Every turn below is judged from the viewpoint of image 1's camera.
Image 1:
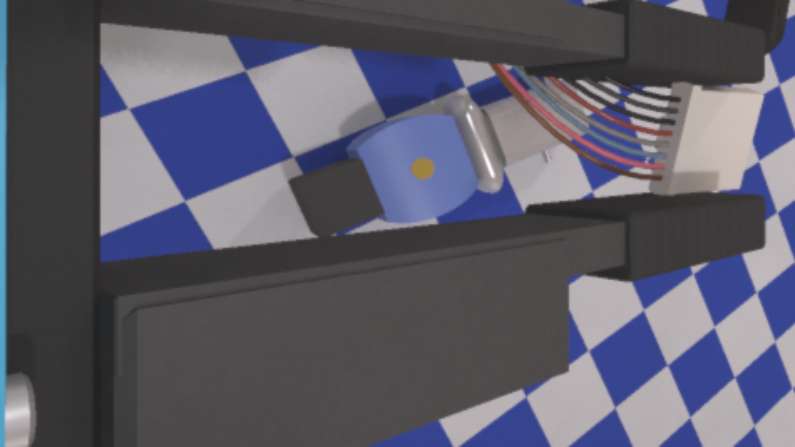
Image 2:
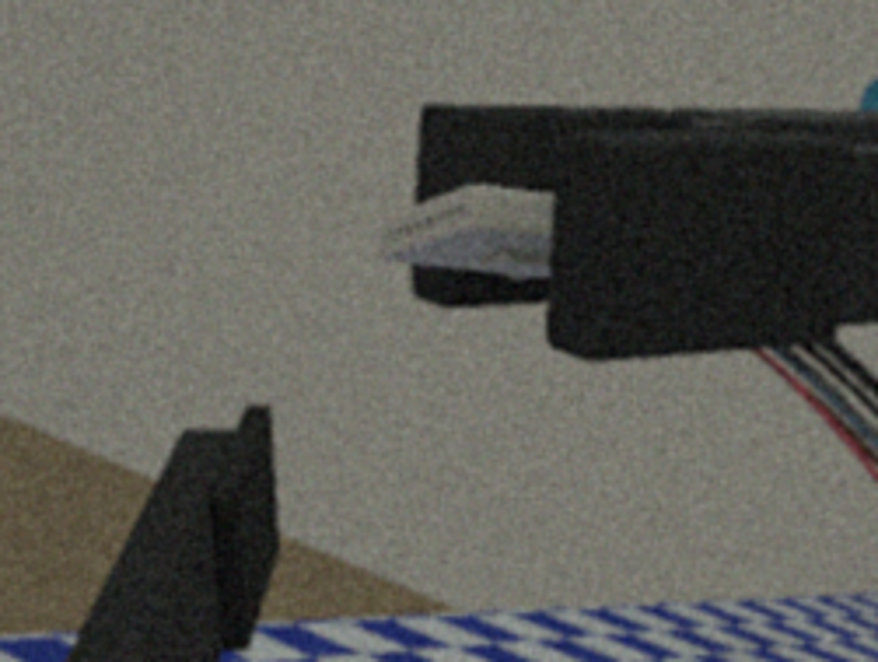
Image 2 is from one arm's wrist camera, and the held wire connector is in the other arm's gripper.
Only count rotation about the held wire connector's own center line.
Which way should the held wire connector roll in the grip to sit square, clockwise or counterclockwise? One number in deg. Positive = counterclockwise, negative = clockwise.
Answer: +19
